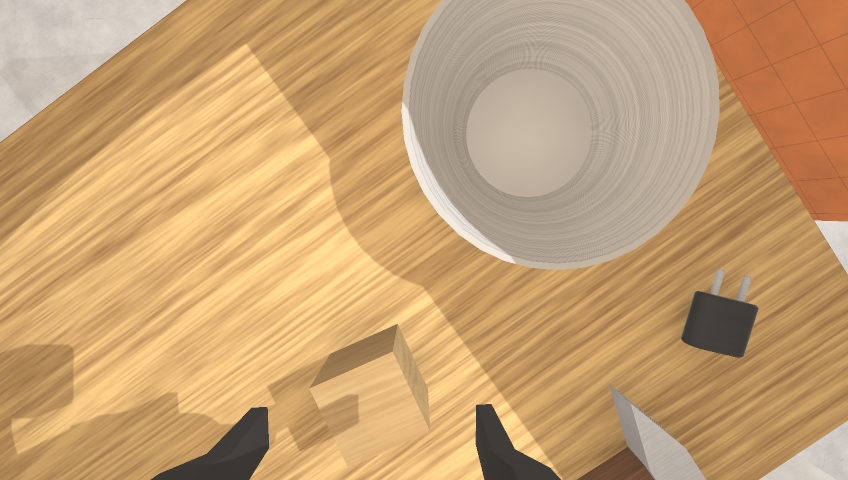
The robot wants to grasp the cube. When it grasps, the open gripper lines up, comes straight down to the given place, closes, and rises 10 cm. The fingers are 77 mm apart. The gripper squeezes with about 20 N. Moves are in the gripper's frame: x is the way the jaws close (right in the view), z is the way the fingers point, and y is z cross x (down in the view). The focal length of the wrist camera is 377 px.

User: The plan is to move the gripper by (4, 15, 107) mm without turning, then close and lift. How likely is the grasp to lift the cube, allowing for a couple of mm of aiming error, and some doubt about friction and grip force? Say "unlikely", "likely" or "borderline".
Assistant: unlikely

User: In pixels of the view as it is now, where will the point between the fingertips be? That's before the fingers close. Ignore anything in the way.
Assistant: (397, 355)

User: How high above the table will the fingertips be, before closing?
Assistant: 18 mm

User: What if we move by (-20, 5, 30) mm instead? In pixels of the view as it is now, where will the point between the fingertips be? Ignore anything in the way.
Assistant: (335, 399)

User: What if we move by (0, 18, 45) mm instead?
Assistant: (384, 409)

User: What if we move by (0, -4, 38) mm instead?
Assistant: (382, 371)

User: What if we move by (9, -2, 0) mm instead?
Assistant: (397, 420)

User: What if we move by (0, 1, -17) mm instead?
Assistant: (366, 459)
